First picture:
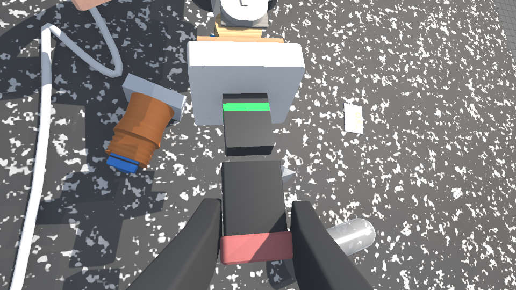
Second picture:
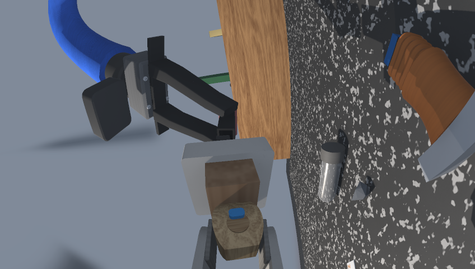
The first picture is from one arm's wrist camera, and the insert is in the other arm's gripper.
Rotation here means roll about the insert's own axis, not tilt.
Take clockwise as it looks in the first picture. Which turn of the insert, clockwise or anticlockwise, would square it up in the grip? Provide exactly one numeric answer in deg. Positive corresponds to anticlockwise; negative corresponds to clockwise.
0.1
